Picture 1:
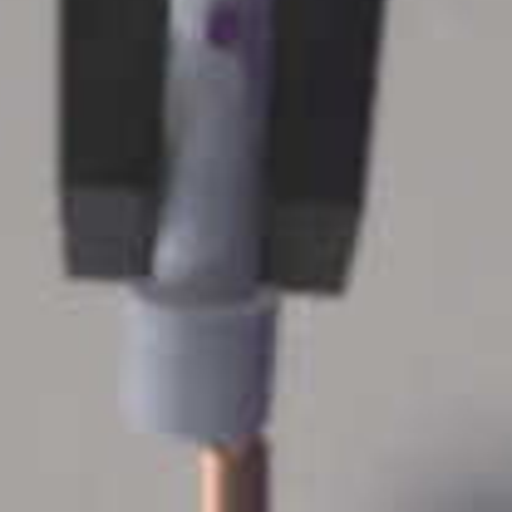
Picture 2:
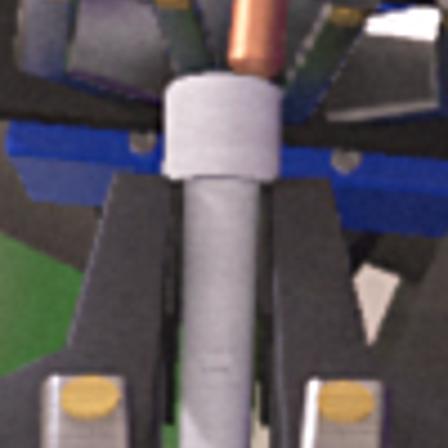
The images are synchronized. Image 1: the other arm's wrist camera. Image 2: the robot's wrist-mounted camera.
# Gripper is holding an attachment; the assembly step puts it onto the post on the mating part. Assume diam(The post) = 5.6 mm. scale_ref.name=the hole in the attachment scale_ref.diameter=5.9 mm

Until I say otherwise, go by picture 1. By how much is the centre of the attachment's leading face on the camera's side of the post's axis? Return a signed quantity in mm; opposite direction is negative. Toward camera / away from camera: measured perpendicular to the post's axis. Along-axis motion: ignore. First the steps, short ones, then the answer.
Picture 1: leading end at (198, 415), post at (236, 430)
Picture 2: leading end at (223, 89), post at (254, 75)
Let g be the gap along the axis, d the offset away from picture 1's camera, and s the offset to the right in picture 1
s ≈ -3.1 mm
In picture 1 it looks 1.2 mm out along the axis: 0.92 g + 0.39 d = 1.2
In picture 2 it looks 1.8 mm out along the axis: 0.96 g - 0.29 d = 1.8
Solving: g = 1.6 mm, d = -0.8 mm
So: 0.8

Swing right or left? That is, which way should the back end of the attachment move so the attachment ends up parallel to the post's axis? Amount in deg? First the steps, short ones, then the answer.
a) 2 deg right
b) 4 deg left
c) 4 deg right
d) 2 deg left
Leading end at (198, 415)
30 mm back along its center line: (221, 16)
If it were straight, that would be at (192, 15)
The difference has a component of 28.9 px right
At about 14.22 px/mm, that's 28.9 / 14.22 = 2.0 mm
Its back end leans asin(2.0 / 30) = 4° that way, so its leading end points left
So: b
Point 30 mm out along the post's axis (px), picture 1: (236, 37)
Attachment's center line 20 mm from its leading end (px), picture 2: (219, 282)
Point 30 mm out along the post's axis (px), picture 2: (228, 366)
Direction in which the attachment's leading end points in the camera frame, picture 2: [0.02, -0.98, 0.19]
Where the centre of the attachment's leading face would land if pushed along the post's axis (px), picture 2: (225, 74)
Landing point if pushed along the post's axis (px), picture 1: (198, 434)

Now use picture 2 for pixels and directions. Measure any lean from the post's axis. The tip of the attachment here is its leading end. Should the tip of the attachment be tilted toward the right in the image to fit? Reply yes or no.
yes

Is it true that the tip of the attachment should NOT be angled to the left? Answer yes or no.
yes

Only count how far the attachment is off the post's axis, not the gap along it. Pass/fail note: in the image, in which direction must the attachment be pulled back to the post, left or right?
Right
